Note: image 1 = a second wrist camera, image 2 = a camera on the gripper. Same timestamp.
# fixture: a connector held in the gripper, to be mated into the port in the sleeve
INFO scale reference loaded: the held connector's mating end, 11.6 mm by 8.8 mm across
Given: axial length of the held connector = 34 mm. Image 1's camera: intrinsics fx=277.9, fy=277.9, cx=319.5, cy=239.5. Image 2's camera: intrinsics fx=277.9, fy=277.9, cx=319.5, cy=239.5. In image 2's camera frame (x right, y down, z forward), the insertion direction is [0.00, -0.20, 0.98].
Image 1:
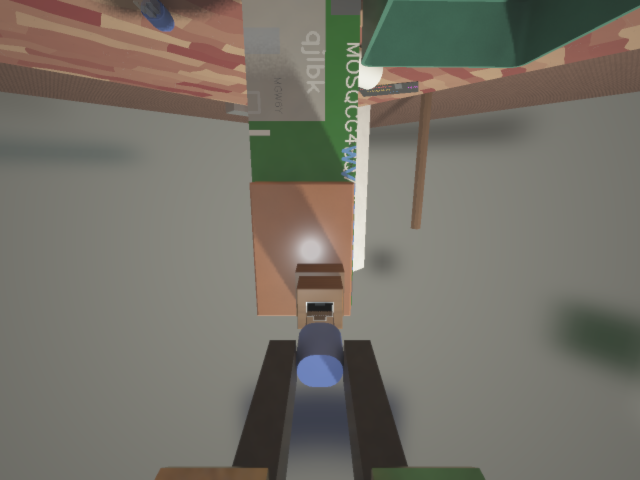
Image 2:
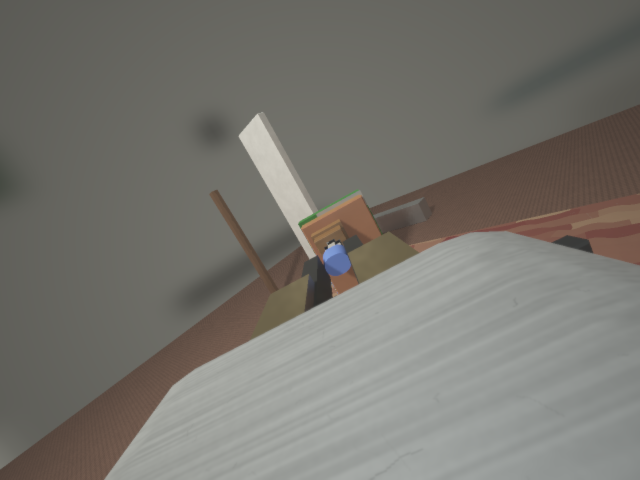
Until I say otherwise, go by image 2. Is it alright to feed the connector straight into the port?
Yes. It's lined up and straight, so push it straight in.
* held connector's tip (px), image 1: (319, 317)
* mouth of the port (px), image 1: (319, 309)
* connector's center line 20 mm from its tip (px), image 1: (319, 345)
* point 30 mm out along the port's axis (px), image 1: (319, 349)
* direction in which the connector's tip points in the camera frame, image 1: [0.00, -0.24, 0.97]
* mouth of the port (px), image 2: (334, 248)
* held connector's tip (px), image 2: (334, 250)
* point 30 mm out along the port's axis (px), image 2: (336, 259)
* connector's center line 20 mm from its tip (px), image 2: (336, 258)
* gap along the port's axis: 8 mm
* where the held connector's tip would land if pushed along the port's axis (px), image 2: (334, 247)
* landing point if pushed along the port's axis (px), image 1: (320, 309)
